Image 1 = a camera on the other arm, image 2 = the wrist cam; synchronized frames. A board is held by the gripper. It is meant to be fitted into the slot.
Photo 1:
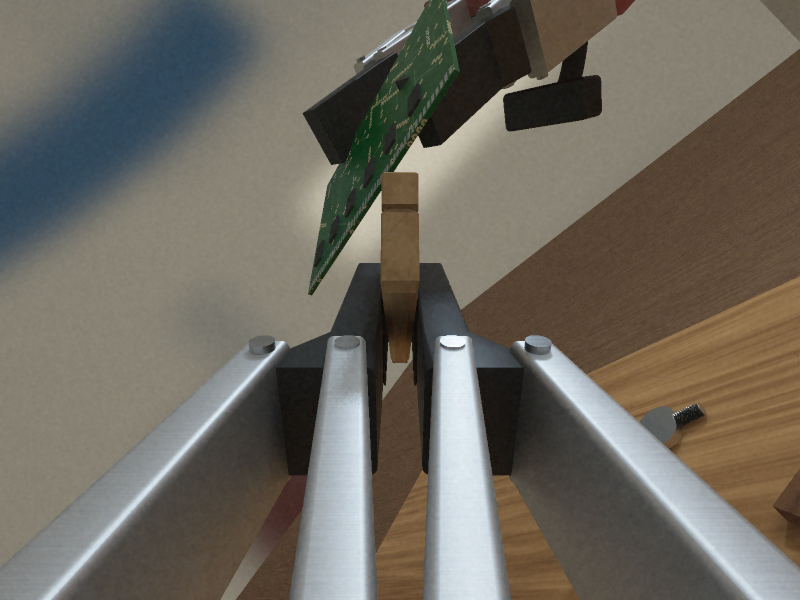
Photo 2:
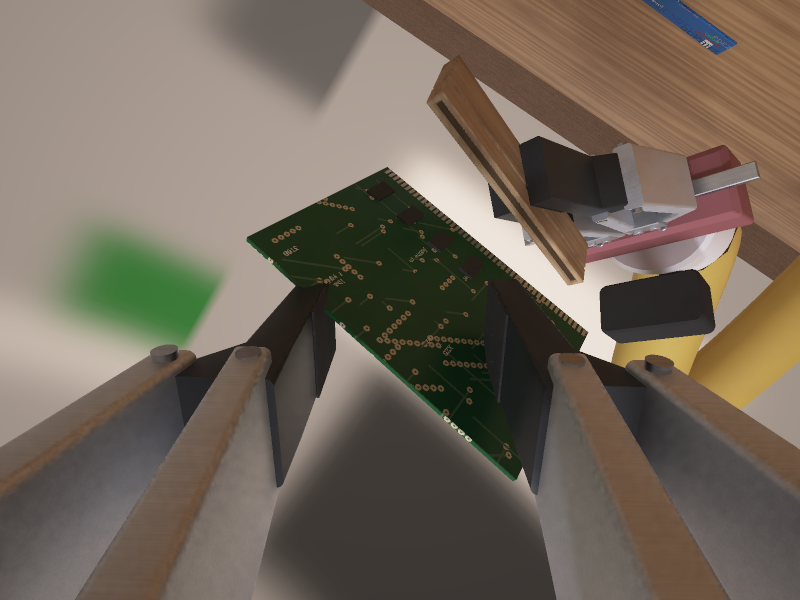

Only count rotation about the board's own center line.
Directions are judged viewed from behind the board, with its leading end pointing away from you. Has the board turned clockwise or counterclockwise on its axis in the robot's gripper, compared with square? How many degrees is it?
27° clockwise
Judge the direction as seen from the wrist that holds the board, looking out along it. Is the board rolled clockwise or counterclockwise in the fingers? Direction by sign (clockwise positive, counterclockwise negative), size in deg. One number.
27
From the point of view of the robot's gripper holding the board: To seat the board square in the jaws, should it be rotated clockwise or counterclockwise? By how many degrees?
27° counterclockwise
